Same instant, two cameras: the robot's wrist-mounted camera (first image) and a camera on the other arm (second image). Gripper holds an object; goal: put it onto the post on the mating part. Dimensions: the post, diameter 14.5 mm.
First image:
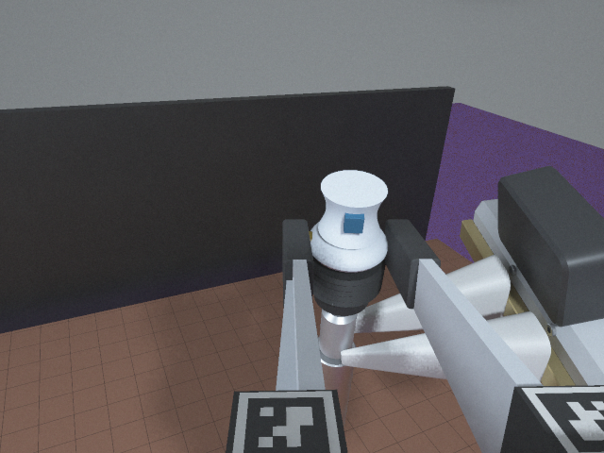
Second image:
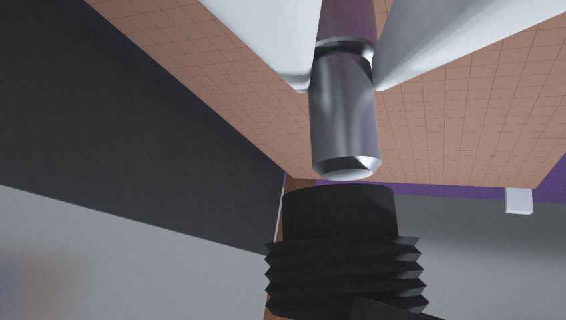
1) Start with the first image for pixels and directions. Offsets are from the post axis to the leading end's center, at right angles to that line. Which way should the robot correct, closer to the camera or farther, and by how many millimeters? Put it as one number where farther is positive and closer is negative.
-2.8 mm
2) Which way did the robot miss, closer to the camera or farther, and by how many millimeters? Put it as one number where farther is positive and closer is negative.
+2.8 mm
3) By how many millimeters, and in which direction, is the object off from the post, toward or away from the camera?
2.8 mm away from the camera
